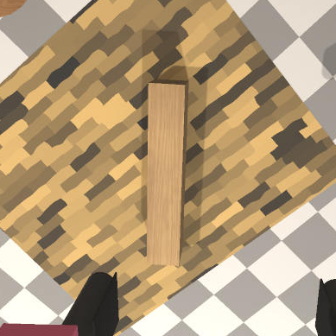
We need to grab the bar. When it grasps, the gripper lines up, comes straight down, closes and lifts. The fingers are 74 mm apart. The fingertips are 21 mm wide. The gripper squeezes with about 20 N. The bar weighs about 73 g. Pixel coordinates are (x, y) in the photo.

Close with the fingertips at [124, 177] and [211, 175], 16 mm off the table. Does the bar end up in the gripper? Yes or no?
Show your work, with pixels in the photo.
Way in: clear.
The fingers overlap it by 12 mm from their tips.
Width at the pads: 28 mm
Once gripped, the pads press on it head-on.
Weight: about 73 g
Center of mass: [167, 174], 1 mm horizontally from the middle of where it's gripped
The pads can hold that.
Answer: Yes
